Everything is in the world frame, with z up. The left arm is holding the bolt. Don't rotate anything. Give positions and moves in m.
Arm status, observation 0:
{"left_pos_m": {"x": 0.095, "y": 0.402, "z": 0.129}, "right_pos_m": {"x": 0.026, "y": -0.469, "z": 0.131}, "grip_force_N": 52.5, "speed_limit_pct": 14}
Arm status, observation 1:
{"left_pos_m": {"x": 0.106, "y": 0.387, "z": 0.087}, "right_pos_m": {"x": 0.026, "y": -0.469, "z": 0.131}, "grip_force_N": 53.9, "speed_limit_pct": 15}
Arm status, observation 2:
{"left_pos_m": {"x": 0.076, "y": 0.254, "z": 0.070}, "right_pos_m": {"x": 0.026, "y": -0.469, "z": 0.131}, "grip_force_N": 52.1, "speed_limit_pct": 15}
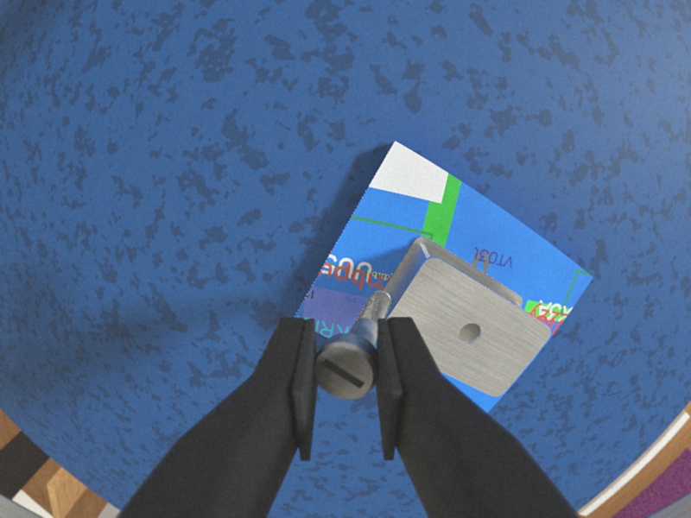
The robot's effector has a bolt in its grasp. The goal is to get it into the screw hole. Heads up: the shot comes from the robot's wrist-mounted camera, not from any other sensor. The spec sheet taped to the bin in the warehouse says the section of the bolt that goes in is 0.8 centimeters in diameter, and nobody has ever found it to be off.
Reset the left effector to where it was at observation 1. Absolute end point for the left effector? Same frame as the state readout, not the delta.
{"x": 0.106, "y": 0.387, "z": 0.087}

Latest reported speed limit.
15%

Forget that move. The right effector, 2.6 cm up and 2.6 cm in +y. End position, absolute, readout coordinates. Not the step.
{"x": 0.026, "y": -0.443, "z": 0.157}

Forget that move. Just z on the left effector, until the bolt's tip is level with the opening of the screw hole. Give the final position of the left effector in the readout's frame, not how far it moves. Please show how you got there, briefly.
Now at {"x": 0.076, "y": 0.254, "z": 0.070}
Move by {"x": 0.000, "y": 0.000, "z": -0.001}
x: 0.076 + 0.000 = 0.076
y: 0.254 + 0.000 = 0.254
z: 0.070 - 0.001 = 0.069
=> {"x": 0.076, "y": 0.254, "z": 0.069}
